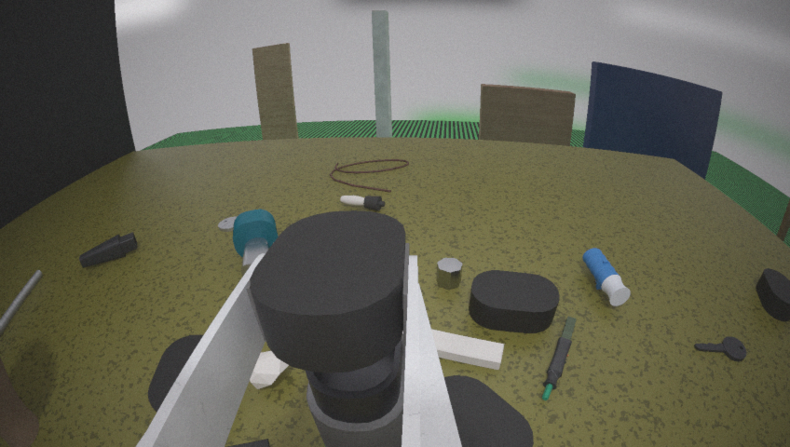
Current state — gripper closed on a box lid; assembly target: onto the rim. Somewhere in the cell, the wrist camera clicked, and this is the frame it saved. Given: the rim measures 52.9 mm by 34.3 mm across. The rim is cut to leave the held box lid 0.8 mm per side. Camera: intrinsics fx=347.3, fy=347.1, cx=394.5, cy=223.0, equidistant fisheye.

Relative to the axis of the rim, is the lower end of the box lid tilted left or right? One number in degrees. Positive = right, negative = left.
-1.0

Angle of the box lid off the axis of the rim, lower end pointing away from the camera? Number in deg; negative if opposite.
-3.9

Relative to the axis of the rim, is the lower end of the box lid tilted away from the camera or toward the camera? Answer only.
Toward

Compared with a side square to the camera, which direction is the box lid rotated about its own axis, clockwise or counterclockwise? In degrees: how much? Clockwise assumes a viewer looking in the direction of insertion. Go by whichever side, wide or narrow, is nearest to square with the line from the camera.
Clockwise, 15.2 degrees

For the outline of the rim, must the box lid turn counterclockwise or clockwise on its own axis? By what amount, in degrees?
Clockwise, 1.1 degrees

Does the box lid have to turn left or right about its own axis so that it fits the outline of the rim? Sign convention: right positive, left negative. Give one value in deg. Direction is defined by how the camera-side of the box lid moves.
-1.1

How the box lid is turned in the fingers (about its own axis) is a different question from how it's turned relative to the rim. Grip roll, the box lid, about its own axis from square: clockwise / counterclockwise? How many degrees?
0.0 degrees

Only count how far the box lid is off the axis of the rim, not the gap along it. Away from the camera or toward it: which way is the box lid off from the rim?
toward

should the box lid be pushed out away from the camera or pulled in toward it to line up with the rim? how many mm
pushed out away from the camera, 9 mm
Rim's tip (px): (356, 341)
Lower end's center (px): (340, 302)
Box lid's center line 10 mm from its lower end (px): (337, 276)
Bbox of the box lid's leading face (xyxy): [266, 256, 405, 373]
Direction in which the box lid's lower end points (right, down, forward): [0.02, 0.91, 0.41]
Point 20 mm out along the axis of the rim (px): (350, 302)
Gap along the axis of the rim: 28 mm
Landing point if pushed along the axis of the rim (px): (350, 360)
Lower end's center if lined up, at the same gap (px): (347, 284)
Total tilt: 4.0 degrees
